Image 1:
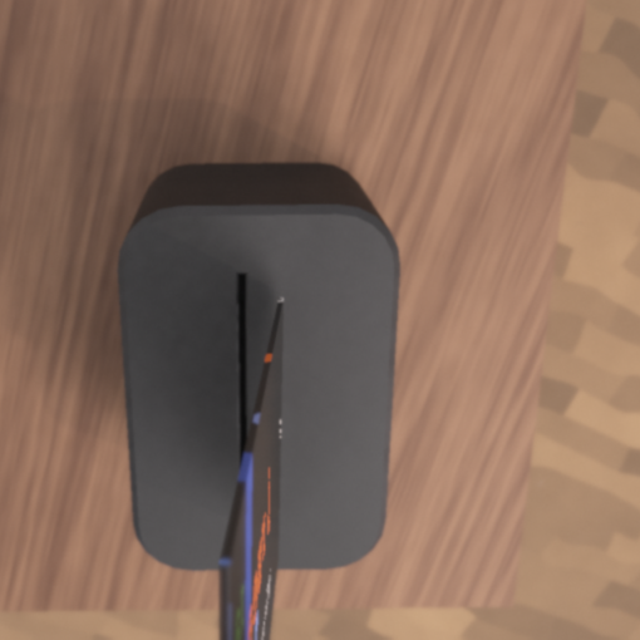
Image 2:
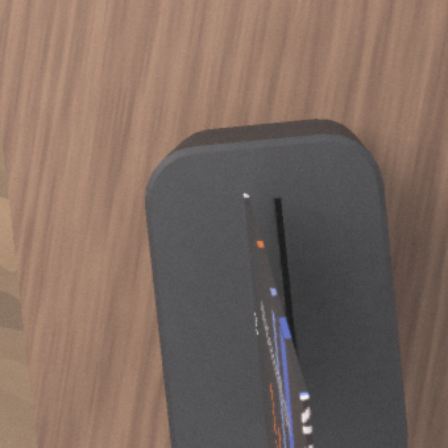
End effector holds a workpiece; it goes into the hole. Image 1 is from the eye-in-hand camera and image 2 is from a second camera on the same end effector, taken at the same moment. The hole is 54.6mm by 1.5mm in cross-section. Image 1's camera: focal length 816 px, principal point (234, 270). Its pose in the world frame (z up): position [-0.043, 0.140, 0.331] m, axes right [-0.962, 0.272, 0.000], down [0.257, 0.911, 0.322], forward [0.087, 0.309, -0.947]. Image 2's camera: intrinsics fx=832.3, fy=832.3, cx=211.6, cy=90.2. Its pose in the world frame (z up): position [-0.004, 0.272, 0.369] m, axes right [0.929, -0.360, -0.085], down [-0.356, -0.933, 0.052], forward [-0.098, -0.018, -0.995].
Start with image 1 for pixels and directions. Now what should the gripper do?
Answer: Tilt the workpiece's tail end 6° right and 6° to the far side, pivoting on its tip. Shift the workpiece 6.6 mm left and 3.9 mm to the near side. Then guide it straight in.
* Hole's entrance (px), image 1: (243, 405)
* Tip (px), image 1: (278, 432)
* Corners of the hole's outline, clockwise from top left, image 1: (237, 278), (245, 278), (247, 519), (240, 519)
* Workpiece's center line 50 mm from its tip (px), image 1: (256, 589)
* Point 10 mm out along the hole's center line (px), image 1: (243, 431)
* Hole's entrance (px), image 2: (290, 321)
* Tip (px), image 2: (257, 314)
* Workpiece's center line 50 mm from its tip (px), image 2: (285, 442)
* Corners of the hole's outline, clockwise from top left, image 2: (274, 203), (281, 202), (305, 437), (298, 438)
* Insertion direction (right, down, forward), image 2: [0.09, -0.05, 0.99]
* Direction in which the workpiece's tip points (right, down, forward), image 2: [-0.03, -0.14, 0.99]
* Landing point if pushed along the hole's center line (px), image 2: (257, 307)
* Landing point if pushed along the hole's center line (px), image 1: (277, 420)
